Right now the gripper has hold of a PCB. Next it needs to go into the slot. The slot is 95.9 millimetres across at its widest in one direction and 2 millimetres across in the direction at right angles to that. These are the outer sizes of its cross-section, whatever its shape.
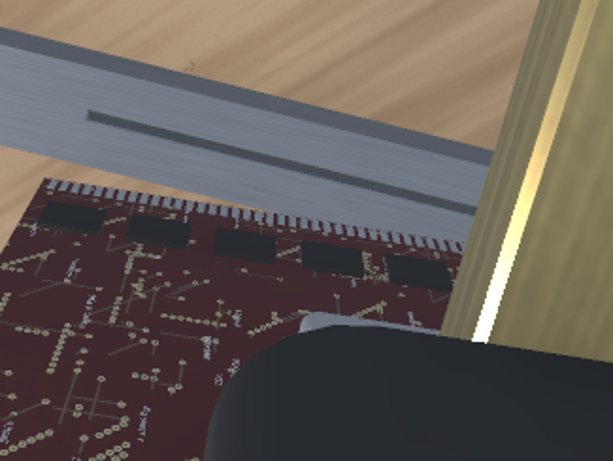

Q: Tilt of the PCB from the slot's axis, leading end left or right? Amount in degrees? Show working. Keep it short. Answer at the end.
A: Leading end at (312, 223)
20 mm back along its center line: (317, 285)
If it were straight, that would be at (315, 288)
The difference has a component of 2.2 px right
At about 6.53 px/mm, that's 2.2 / 6.53 = 0.3 mm
Its tail end leans asin(0.3 / 20) = 1° that way, so its leading end points left
So: Left, 1°
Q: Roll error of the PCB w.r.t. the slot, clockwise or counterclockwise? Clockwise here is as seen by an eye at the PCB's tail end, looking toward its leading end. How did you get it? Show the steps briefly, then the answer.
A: Across its leading end, its midline runs from (58, 183) to (569, 263)
Matched to the slot, that would run from (60, 161) to (560, 283)
So it's rolled about 6° counterclockwise
So: Counterclockwise
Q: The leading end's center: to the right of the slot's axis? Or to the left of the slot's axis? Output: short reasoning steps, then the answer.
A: Leading end at (312, 223), slot at (324, 174)
Gap along the axis ≈ 20.5 mm
Pushed straight in, it lands at (310, 170)
Its miss has a component of 13.7 px left
Scale that way ≈ 5.12 px/mm
Offset = 13.7 / 5.12 = 2.7 mm
So: Left
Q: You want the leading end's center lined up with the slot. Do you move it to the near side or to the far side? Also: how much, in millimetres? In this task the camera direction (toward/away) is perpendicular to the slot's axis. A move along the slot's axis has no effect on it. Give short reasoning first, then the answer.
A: Leading end at (312, 223), slot at (324, 174)
Gap along the axis ≈ 20.5 mm
Pushed straight in, it lands at (310, 170)
Its miss has a component of 5.0 px to the near side
Scale that way ≈ 4.53 px/mm
Offset = 5.0 / 4.53 = 1.1 mm
So: Far side, 1.1 mm
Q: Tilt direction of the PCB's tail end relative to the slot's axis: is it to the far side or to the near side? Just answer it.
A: Near side
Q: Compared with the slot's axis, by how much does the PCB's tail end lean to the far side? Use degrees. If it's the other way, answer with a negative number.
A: -2
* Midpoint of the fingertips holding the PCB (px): (328, 392)
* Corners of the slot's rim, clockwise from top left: (98, 113), (550, 226), (545, 234), (97, 122)
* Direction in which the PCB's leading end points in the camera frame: [0.07, -0.40, 0.91]
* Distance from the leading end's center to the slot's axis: 2.9 mm
